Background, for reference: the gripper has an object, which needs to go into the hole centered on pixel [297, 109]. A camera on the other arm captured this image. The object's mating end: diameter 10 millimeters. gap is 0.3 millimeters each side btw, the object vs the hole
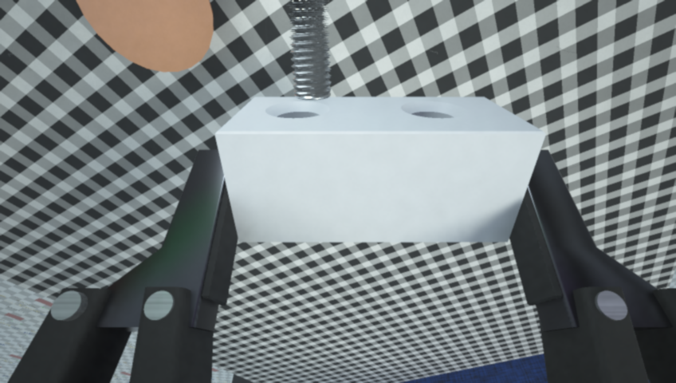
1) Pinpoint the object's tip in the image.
(312, 95)
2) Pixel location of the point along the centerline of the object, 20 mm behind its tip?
(308, 5)
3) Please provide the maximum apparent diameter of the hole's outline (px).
46 px
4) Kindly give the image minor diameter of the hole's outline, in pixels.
12 px
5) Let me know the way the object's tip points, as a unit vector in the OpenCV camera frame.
[-0.01, 0.85, 0.52]
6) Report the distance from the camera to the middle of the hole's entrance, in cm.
7.3 cm
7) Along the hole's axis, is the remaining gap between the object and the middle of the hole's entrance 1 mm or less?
yes
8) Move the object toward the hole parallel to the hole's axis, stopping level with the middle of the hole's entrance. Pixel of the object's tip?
(312, 96)
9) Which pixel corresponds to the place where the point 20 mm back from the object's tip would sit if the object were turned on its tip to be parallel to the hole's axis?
(308, 5)
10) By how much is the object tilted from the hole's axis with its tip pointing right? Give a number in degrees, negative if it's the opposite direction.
0
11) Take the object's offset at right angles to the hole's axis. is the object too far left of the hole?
no
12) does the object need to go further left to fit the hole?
yes
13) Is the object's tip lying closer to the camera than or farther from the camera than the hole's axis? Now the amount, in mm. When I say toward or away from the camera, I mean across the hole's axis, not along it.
farther, 12 mm
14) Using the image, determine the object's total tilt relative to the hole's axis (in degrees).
1°
